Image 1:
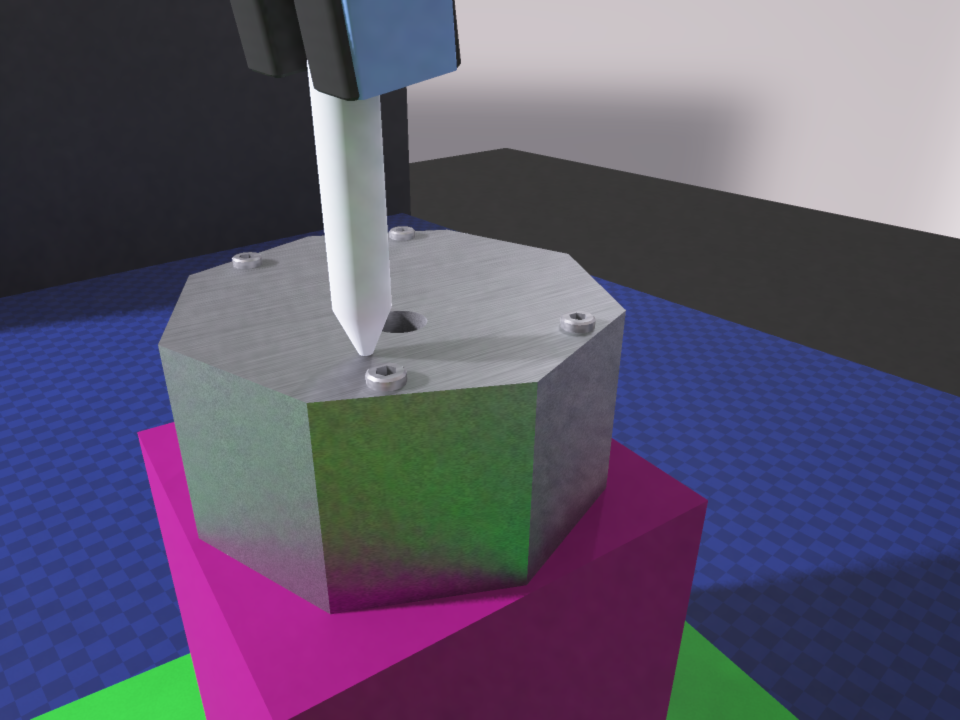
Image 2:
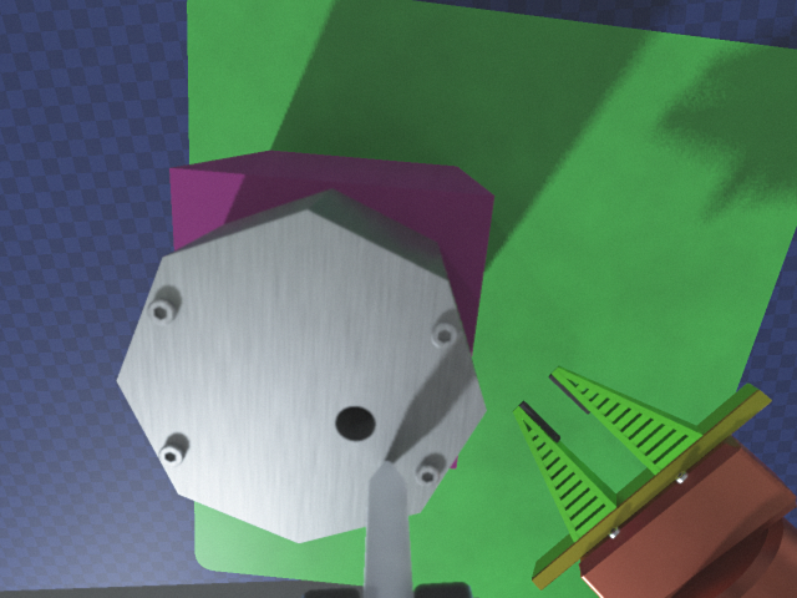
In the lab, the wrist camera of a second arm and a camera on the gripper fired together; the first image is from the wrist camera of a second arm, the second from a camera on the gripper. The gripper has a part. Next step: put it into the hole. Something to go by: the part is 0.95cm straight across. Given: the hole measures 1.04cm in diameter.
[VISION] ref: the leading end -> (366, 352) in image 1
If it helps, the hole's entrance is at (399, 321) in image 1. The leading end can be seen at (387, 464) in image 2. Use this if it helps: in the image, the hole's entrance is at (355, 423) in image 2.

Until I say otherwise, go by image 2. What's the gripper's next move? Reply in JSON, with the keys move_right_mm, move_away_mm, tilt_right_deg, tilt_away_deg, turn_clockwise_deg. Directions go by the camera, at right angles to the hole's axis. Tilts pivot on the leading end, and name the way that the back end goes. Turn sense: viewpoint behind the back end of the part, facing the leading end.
{"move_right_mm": -9.2, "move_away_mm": -11.0, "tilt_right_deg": -2, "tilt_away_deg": -2, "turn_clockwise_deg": 0}
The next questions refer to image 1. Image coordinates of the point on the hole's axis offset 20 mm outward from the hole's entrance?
(394, 215)
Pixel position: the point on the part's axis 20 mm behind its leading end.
(357, 239)
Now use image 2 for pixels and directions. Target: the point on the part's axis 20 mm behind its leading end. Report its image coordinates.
(387, 520)
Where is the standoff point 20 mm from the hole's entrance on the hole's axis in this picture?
(347, 472)
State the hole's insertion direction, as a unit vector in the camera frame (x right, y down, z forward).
[0.02, -0.33, 0.94]
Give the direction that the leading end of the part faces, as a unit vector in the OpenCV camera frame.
[-0.02, -0.36, 0.93]
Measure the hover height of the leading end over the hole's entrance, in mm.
0 mm
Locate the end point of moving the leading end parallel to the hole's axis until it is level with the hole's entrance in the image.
(387, 463)
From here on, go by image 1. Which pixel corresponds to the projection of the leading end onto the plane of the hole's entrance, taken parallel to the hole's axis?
(366, 353)
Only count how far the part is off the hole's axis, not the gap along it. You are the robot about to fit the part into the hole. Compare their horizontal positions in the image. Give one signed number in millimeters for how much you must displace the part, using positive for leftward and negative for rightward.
-6 mm
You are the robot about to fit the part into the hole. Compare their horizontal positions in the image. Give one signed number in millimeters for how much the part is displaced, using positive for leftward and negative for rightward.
+6 mm
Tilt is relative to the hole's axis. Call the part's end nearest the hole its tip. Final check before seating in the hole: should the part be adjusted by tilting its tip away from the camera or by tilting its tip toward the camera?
It should be adjusted by tilting its tip 3° toward the camera.
